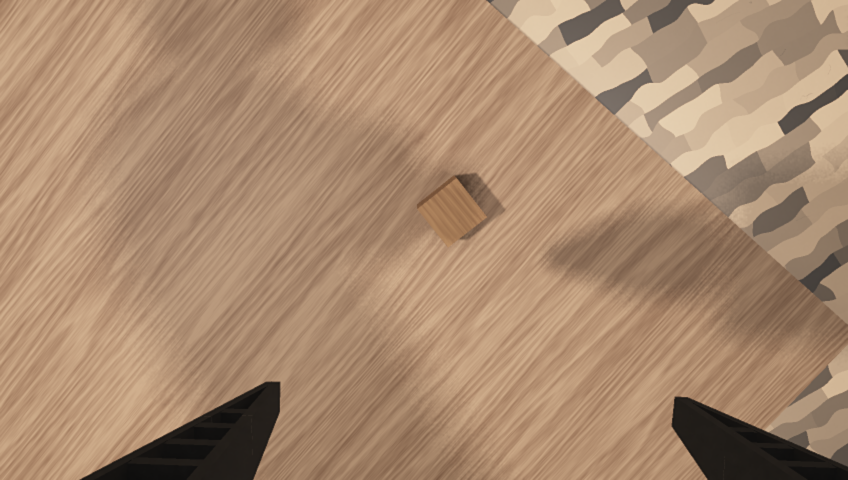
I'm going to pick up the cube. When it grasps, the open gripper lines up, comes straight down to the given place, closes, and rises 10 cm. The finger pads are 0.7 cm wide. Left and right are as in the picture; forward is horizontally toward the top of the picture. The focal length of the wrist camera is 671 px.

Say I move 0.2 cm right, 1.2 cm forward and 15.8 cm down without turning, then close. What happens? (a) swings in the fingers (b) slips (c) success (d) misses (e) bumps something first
b

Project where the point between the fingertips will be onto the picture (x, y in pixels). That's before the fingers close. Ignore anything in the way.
(451, 238)

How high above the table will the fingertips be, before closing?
1.0 cm

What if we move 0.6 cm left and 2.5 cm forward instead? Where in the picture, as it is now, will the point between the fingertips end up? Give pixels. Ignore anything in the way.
(449, 287)
